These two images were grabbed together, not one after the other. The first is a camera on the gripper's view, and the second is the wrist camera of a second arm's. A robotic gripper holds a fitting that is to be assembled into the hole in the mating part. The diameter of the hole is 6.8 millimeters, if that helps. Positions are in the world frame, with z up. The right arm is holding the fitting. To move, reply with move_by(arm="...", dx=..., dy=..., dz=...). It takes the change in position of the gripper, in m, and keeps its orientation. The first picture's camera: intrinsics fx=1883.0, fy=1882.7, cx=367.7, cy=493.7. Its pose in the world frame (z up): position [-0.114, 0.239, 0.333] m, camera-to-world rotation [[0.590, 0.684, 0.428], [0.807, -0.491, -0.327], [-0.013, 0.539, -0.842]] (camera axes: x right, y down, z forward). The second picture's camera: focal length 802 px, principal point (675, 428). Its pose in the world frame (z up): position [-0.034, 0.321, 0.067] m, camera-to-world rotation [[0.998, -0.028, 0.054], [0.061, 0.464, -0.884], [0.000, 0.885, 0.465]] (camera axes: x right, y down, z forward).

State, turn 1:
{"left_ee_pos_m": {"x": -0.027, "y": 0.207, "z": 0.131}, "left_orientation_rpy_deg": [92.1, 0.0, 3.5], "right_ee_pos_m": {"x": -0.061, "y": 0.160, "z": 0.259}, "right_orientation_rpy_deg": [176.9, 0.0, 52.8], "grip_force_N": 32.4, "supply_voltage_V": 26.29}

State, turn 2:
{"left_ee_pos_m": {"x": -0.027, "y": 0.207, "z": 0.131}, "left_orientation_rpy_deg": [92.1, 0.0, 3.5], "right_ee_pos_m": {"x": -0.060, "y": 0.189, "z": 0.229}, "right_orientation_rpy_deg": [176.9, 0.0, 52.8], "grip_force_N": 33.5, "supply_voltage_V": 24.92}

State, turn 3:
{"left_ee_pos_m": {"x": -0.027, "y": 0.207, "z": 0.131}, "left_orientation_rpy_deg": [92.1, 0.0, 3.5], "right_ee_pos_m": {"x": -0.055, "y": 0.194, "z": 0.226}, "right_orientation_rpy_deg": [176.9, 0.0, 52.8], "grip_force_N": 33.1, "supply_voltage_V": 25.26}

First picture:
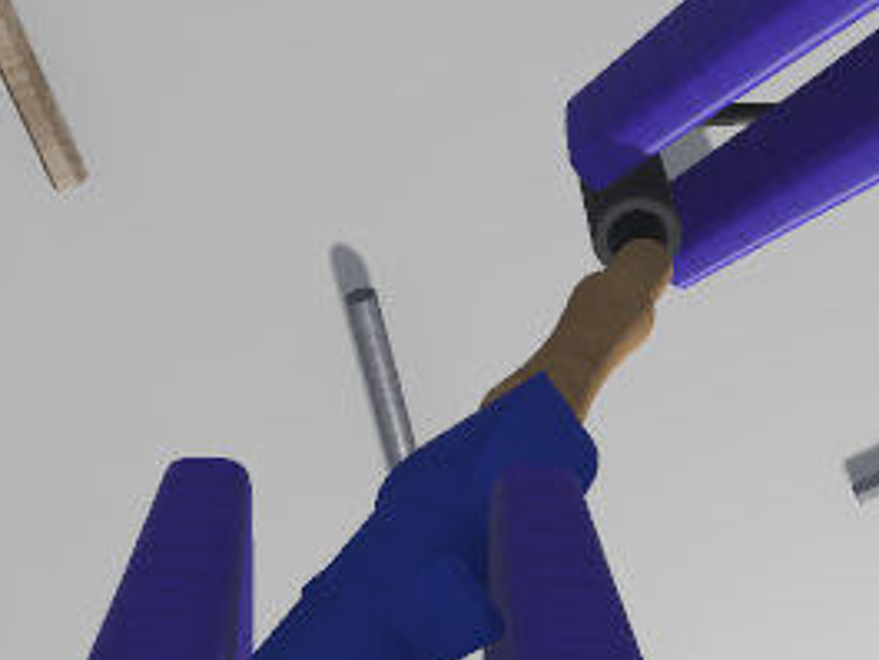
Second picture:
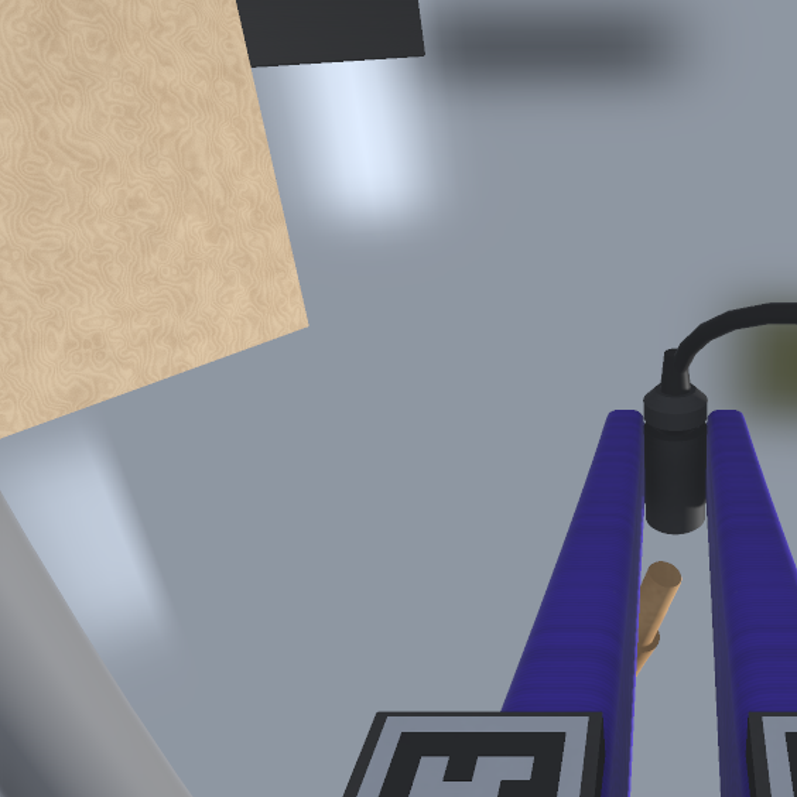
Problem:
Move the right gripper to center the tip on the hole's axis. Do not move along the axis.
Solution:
move_by(arm="right", dx=0.002, dy=-0.001, dz=0.000)
